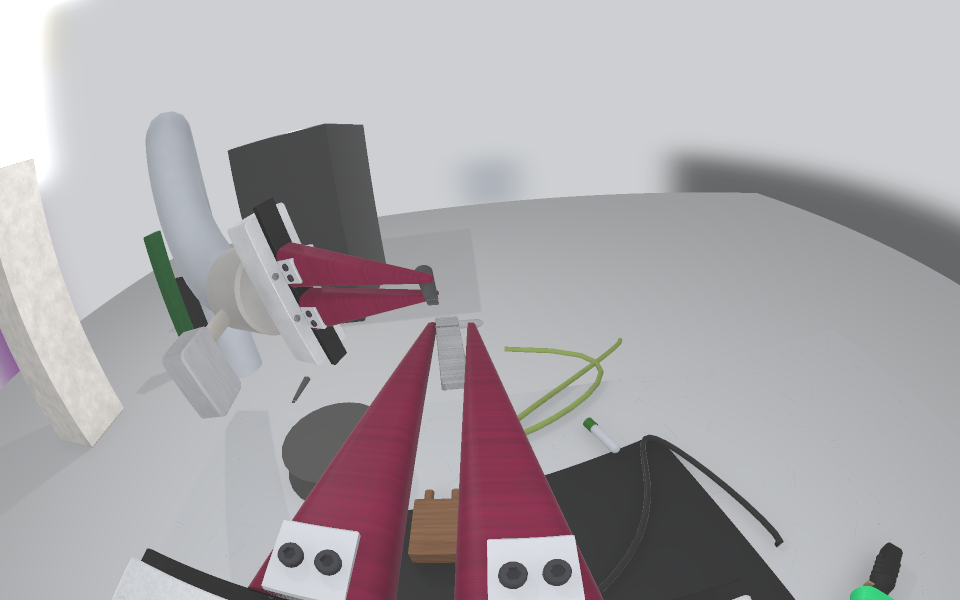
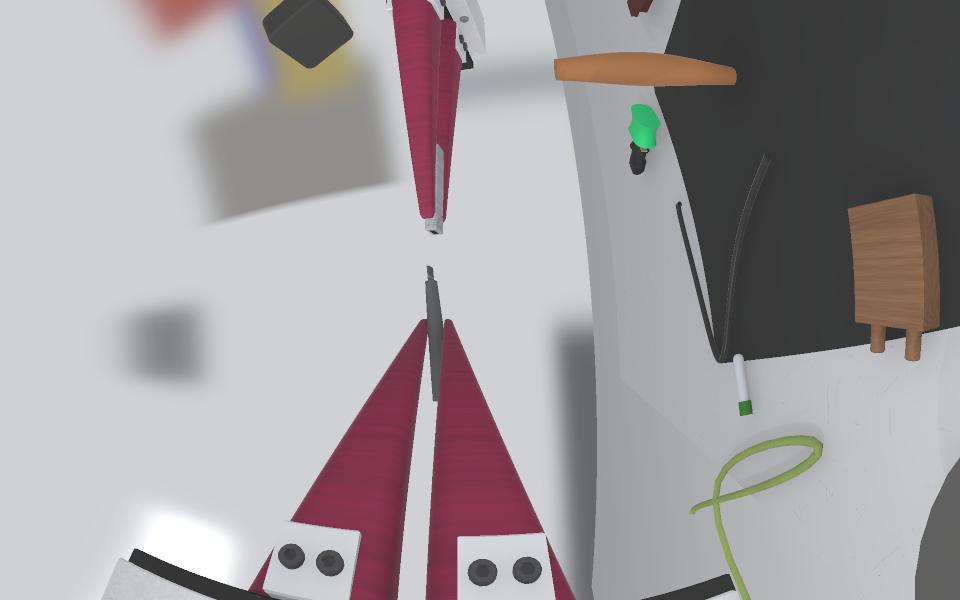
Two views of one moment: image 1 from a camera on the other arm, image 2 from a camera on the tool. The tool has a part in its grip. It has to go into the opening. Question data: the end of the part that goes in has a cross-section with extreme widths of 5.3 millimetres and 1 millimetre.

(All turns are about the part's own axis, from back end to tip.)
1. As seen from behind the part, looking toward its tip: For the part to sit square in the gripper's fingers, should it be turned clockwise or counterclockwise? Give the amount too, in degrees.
17 deg clockwise

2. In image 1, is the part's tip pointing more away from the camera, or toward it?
Toward

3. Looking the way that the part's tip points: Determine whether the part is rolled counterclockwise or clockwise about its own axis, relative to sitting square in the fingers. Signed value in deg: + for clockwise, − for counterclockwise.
-17
